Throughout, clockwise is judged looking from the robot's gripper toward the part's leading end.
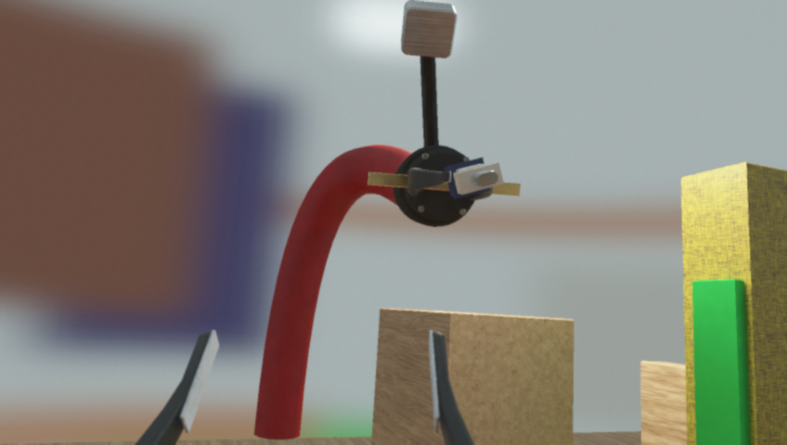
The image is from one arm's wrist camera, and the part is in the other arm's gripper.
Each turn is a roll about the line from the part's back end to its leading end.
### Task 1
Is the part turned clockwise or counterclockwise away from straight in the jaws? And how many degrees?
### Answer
19° clockwise

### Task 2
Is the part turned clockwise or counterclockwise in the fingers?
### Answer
clockwise
